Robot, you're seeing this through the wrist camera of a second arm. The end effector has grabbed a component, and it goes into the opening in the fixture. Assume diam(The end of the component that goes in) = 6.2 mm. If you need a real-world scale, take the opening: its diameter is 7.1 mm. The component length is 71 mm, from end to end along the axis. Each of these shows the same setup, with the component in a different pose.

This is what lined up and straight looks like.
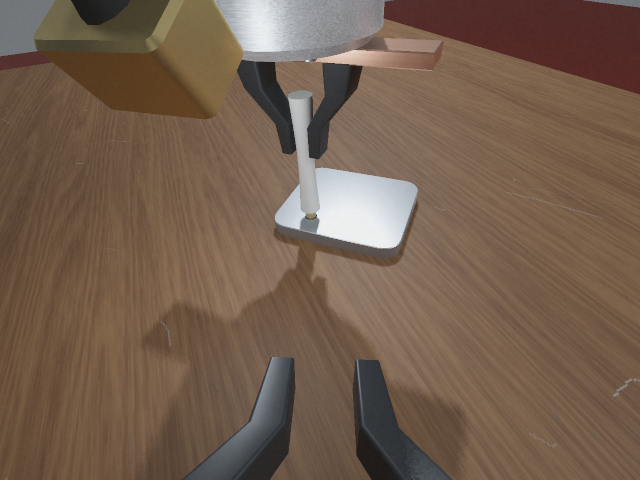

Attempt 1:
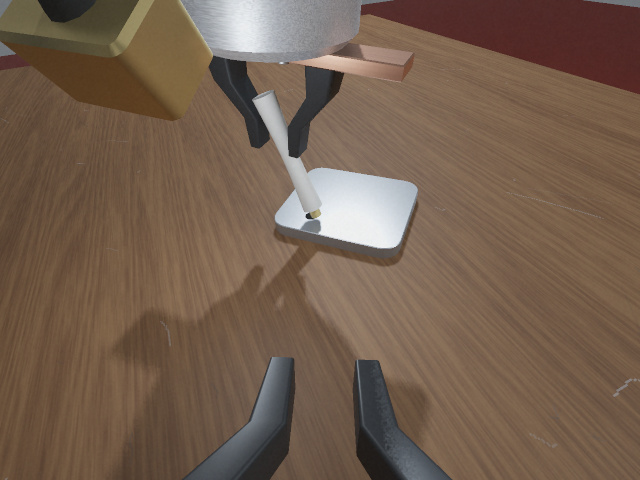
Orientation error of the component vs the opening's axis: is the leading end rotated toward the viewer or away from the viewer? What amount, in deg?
9 deg toward

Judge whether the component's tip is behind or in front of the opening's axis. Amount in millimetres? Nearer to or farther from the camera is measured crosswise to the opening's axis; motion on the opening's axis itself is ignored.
4.0 mm in front

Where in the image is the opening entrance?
(311, 215)

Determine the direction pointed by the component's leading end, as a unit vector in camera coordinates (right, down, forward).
[0.35, 0.77, 0.53]

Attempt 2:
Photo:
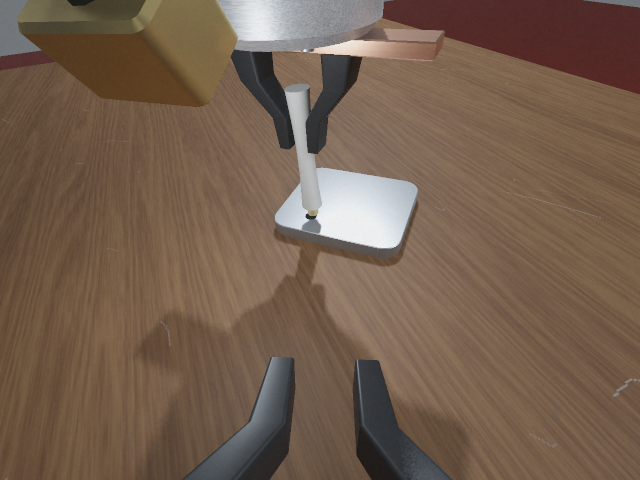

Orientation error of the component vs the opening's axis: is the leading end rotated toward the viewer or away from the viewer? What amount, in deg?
1 deg toward

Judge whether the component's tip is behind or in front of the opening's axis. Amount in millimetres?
2.3 mm in front

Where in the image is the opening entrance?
(311, 215)

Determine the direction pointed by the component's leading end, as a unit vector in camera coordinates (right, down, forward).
[0.09, 0.75, 0.66]

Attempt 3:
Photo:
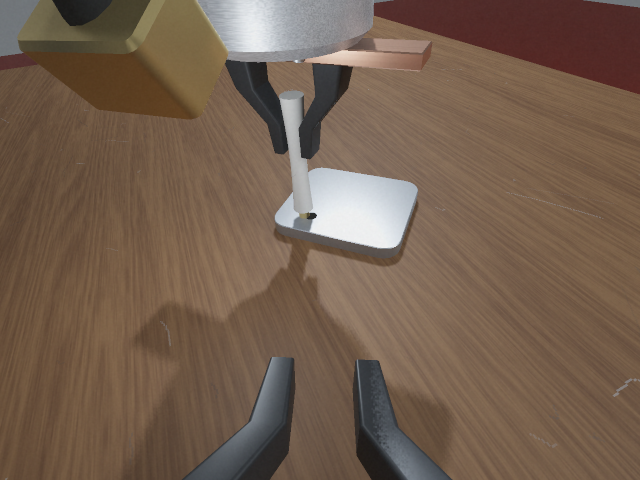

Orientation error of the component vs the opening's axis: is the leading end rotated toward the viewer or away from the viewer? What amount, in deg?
0 deg

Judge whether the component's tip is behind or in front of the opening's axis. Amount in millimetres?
0.7 mm behind

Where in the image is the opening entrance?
(311, 215)

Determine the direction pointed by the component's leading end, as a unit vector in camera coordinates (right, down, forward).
[0.05, 0.74, 0.67]

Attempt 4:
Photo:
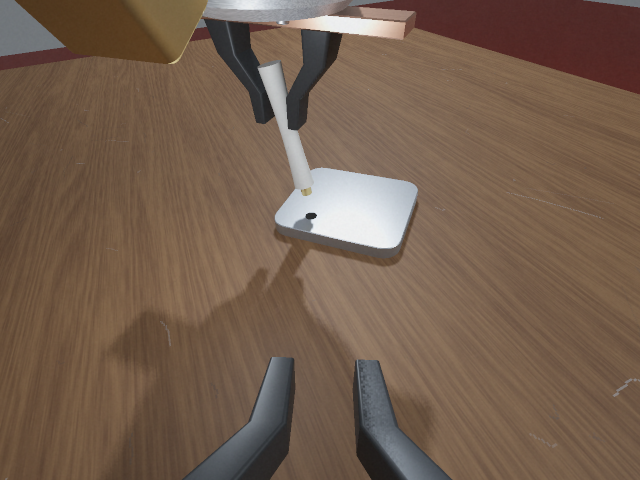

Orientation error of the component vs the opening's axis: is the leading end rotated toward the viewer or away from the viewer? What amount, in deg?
6 deg toward

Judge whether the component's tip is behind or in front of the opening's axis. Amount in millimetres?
6.1 mm behind

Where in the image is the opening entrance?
(311, 215)

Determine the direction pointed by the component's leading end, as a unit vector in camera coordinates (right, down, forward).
[0.23, 0.77, 0.59]

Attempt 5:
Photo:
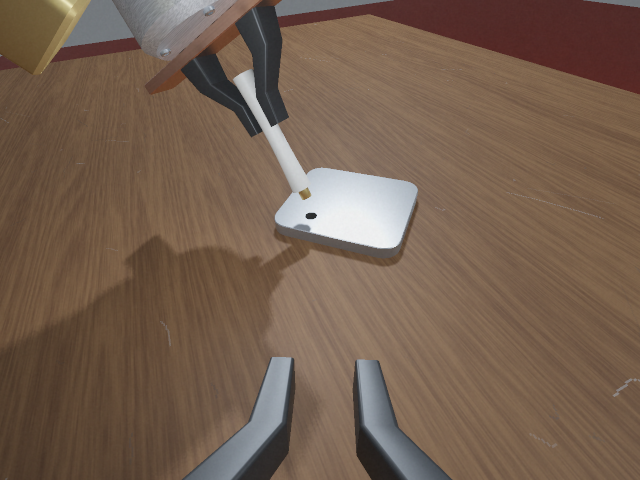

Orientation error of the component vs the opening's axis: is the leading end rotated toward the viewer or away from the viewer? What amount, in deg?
21 deg toward

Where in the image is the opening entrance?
(311, 215)

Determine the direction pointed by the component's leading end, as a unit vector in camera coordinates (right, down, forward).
[0.44, 0.83, 0.34]

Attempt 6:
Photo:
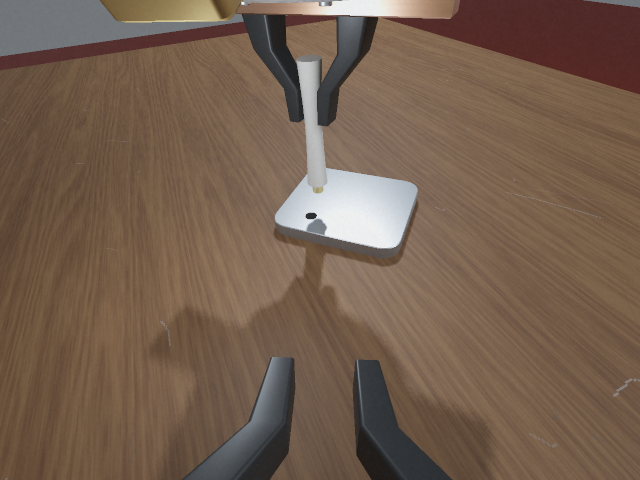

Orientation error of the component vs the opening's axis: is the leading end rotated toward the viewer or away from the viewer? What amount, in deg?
0 deg

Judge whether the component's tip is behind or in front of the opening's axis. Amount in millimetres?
5.7 mm behind

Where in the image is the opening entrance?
(311, 215)

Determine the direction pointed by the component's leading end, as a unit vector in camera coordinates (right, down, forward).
[0.05, 0.74, 0.67]

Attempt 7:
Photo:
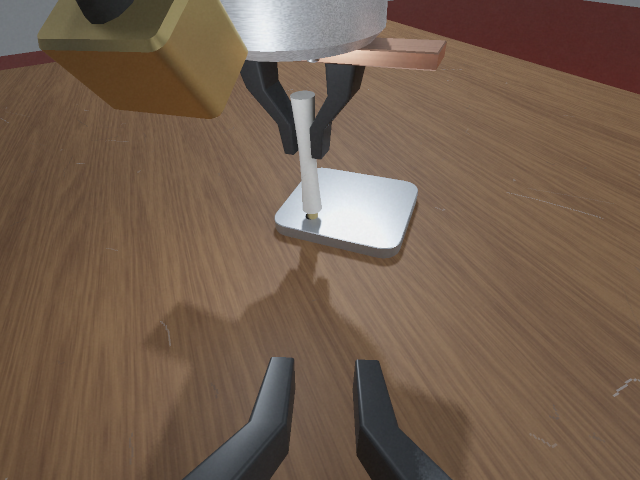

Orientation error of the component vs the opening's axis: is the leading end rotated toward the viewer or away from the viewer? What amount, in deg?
0 deg

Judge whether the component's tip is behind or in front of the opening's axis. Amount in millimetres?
0.7 mm in front

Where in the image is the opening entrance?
(311, 215)

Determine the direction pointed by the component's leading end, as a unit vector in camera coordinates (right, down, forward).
[0.05, 0.74, 0.67]
